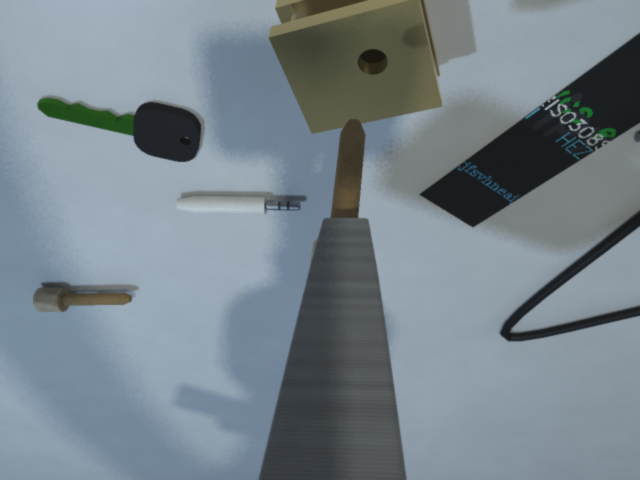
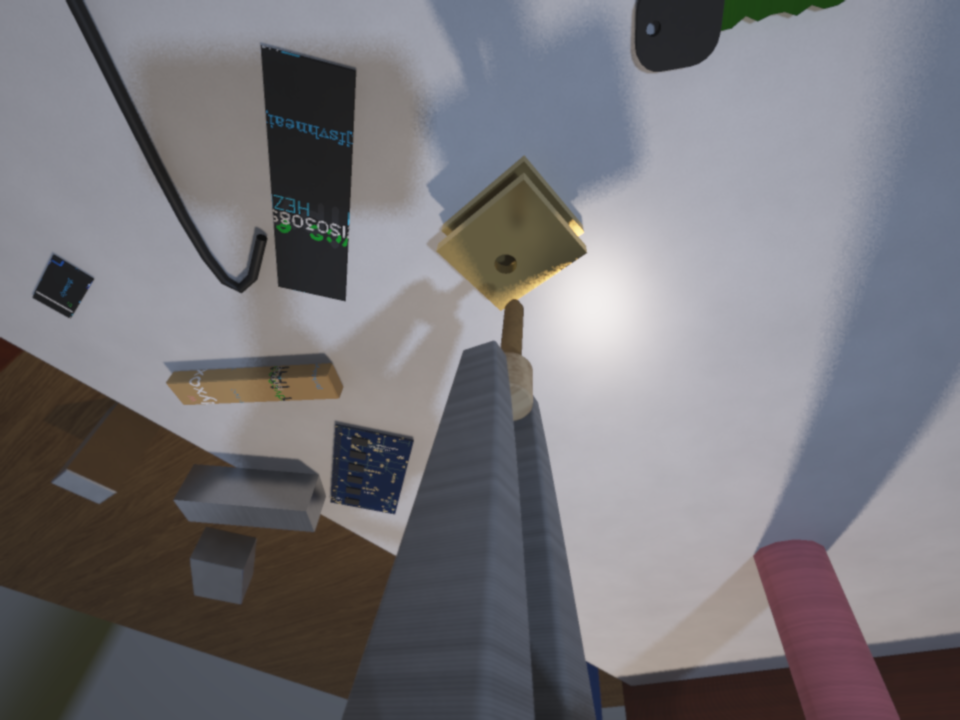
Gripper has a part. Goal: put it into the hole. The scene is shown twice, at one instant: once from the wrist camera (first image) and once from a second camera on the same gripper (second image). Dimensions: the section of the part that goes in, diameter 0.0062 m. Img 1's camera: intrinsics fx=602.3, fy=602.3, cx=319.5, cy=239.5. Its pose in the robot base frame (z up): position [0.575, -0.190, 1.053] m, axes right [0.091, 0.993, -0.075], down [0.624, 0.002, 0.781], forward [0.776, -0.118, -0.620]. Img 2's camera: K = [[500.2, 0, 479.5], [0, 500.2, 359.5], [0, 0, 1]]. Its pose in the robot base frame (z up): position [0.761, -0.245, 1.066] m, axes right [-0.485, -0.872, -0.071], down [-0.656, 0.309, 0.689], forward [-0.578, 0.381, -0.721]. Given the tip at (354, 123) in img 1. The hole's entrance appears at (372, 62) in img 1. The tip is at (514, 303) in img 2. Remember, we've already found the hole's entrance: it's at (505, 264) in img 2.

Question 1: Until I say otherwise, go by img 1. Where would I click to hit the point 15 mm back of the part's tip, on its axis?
(349, 171)

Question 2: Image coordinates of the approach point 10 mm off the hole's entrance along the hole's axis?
(371, 84)

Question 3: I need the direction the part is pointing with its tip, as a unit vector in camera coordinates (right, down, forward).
[0.11, -0.85, 0.51]

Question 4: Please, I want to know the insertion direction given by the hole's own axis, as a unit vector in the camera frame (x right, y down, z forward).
[0.08, -0.78, 0.62]

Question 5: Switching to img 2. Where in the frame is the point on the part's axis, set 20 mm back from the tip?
(512, 337)

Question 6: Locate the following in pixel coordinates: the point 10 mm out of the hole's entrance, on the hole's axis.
(504, 280)

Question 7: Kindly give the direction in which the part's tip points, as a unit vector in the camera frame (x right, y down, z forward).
[0.09, -0.59, 0.80]

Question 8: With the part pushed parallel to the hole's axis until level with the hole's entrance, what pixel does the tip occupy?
(516, 260)

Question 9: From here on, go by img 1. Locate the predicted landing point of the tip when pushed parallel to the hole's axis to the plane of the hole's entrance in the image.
(357, 61)

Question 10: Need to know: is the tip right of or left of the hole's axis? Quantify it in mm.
4.1 mm left

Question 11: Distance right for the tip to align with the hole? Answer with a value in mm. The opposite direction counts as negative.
4.1

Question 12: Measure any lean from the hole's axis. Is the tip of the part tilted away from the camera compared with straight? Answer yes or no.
no

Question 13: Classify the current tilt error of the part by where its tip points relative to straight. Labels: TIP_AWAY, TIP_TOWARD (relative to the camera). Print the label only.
TIP_TOWARD
